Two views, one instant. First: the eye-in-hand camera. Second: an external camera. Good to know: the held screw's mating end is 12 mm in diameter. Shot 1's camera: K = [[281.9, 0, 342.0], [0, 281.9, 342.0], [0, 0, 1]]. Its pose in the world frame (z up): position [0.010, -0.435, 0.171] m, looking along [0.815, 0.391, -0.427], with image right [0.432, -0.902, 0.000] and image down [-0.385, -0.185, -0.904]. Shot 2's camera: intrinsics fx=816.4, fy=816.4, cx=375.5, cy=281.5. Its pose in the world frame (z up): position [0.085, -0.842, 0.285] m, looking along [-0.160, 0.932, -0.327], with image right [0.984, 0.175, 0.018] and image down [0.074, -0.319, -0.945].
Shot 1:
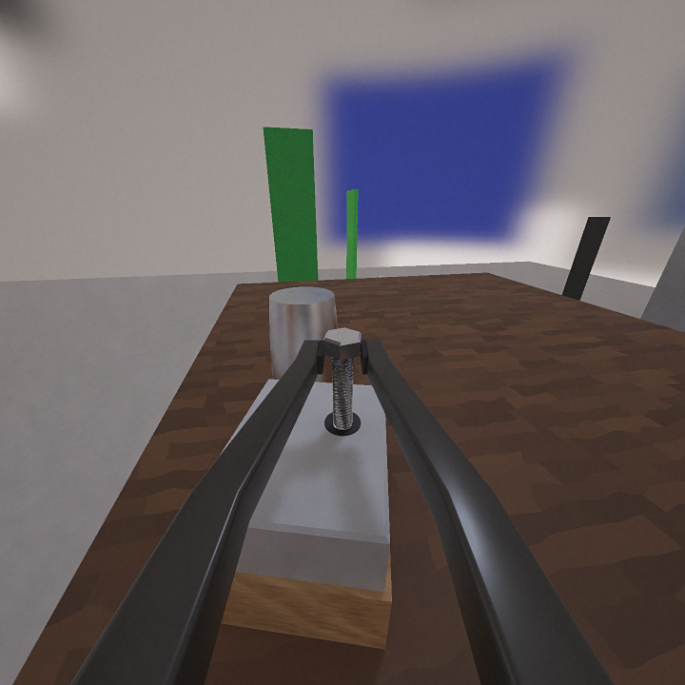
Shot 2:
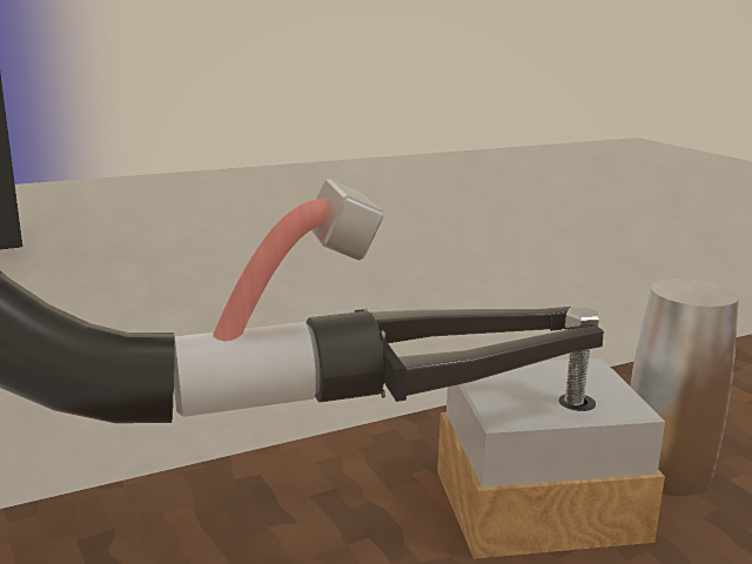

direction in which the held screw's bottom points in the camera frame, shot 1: [0.00, 0.90, 0.43]
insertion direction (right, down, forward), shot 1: [0.00, 0.90, 0.43]
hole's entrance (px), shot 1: (342, 421)
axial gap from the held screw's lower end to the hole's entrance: 0 mm
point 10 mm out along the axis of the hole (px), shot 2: (578, 386)
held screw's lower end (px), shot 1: (342, 423)
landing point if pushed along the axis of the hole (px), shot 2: (574, 401)
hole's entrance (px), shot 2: (577, 401)
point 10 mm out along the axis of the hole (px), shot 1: (342, 408)
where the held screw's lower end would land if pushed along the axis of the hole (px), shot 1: (342, 424)
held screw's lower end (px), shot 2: (574, 401)
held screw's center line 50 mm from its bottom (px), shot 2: (582, 325)
